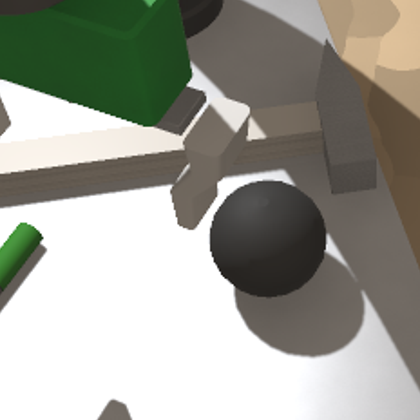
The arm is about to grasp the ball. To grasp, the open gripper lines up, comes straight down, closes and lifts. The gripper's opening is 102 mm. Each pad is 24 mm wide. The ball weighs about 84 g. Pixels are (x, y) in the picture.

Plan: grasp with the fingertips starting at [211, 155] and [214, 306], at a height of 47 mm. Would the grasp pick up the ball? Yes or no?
No
